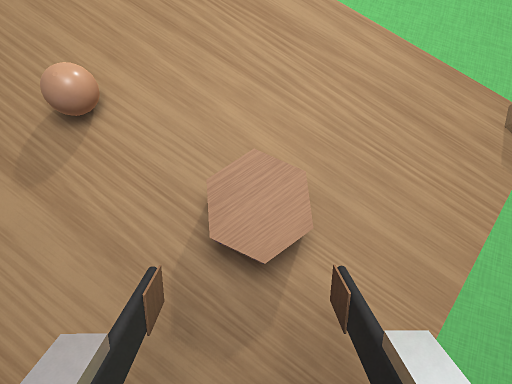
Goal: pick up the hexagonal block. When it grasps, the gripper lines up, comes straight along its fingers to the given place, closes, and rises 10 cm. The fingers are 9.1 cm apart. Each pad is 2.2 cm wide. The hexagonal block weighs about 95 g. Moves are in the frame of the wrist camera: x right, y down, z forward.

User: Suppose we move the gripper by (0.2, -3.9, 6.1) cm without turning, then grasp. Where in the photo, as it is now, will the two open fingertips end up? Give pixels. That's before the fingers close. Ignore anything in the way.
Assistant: (191, 205) and (313, 205)

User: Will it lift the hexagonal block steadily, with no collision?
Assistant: Yes

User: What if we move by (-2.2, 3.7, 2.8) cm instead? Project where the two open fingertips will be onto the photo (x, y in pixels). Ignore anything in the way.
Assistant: (141, 327) and (285, 326)
